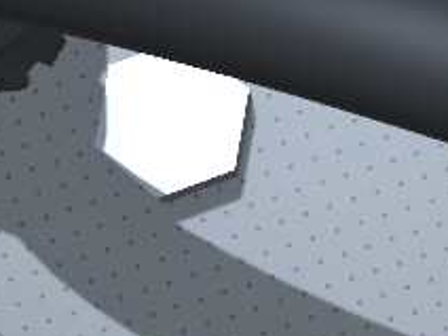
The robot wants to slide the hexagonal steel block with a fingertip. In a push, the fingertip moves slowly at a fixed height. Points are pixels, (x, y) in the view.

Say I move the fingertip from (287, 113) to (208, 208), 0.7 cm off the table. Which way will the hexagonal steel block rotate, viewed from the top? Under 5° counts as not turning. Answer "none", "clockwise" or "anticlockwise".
clockwise
